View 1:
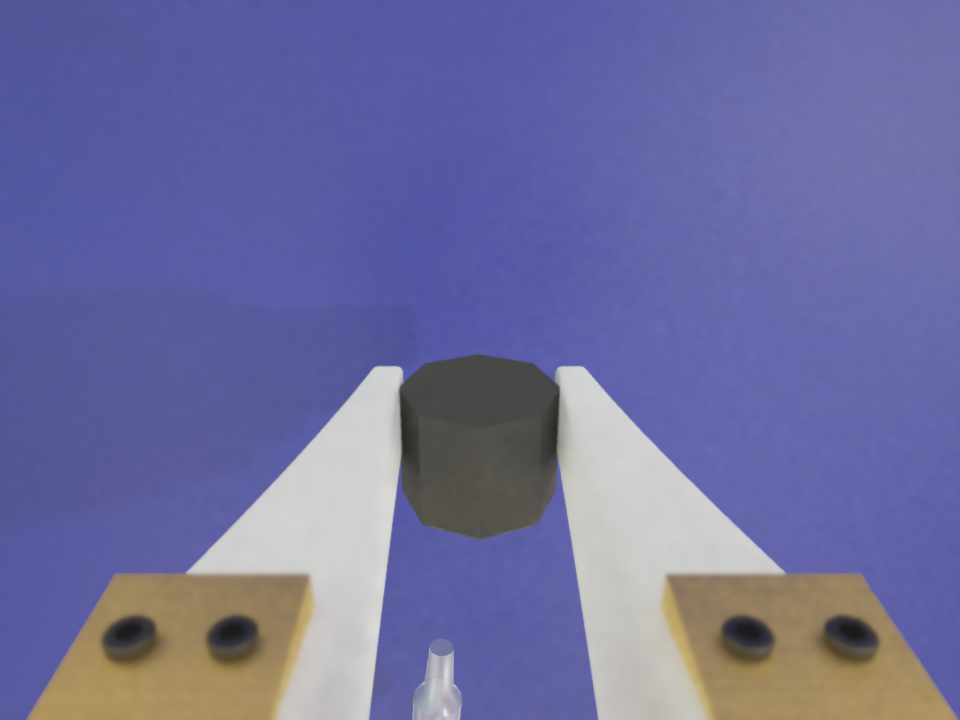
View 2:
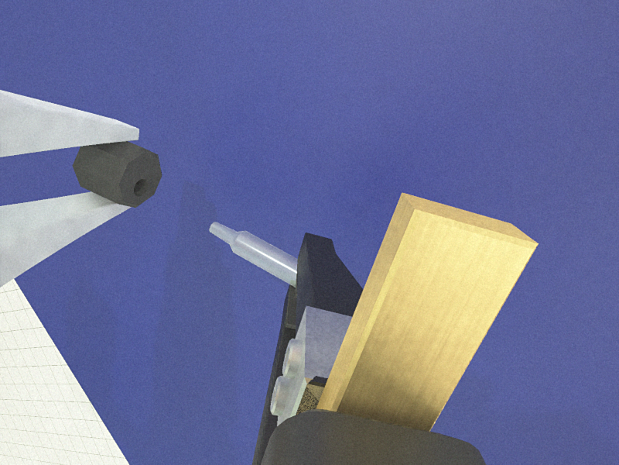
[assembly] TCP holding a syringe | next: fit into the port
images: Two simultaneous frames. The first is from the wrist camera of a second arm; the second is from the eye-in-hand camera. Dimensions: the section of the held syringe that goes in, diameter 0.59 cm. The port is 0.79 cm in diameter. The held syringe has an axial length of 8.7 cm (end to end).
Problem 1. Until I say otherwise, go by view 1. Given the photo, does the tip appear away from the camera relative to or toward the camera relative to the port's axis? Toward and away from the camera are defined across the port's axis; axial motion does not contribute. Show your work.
View 1: tip at (441, 647), port at (459, 498)
View 2: tip at (213, 226), port at (141, 187)
Let g be the gap along the axis, d the offset away from view 1's camera, and s the offset to the right in view 1
s ≈ -3.6 mm
In view 1 it looks 28.8 mm out along the axis: 0.82 g - 0.57 d - 0.01 s = 28.8
In view 2 it looks 29.9 mm out along the axis: 0.78 g + 0.56 d - 0.27 s = 29.9
Solving: g = 36.1 mm, d = 1.4 mm
Answer: away

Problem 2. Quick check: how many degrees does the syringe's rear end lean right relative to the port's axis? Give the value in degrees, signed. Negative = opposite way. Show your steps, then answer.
Tip at (441, 647)
10 mm back along its center line: (438, 685)
If it were straight, that would be at (442, 684)
The difference has a component of 3.6 px left
At about 4.95 px/mm, that's 3.6 / 4.95 = 0.7 mm
Its rear end leans asin(0.7 / 10) = 4° that way, so its tip points right
Answer: -4

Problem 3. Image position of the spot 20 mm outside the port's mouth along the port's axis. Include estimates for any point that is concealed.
(459, 587)

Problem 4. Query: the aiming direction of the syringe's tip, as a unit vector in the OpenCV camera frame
[0.07, -0.92, -0.40]

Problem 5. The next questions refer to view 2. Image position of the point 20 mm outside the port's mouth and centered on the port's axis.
(180, 205)

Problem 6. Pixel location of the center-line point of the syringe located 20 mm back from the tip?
(254, 249)

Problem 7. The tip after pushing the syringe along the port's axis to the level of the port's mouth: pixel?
(142, 195)

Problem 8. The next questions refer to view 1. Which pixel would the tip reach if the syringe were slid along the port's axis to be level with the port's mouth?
(438, 494)
